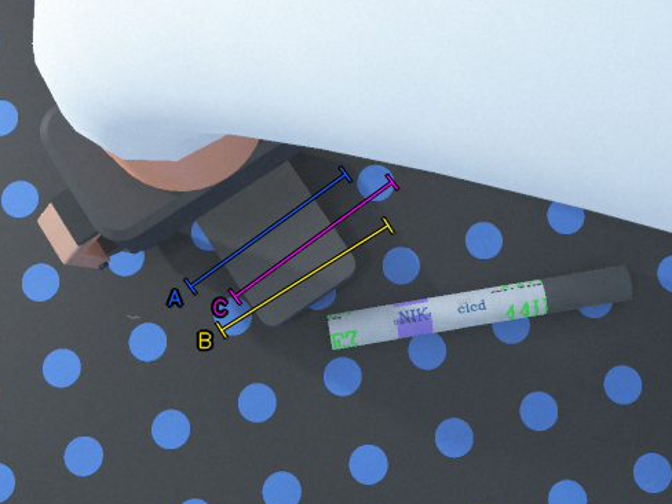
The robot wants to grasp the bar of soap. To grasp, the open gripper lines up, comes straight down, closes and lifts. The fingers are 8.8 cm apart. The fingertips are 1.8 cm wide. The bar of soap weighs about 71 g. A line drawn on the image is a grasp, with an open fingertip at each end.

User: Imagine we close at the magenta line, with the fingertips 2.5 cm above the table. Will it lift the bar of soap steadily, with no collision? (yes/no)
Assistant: no
